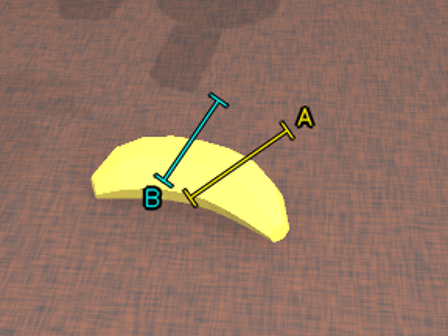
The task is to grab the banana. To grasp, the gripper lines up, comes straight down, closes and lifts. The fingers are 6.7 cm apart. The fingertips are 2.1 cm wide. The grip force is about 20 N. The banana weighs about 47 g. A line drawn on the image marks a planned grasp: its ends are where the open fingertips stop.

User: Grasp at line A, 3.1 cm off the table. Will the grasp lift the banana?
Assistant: No.
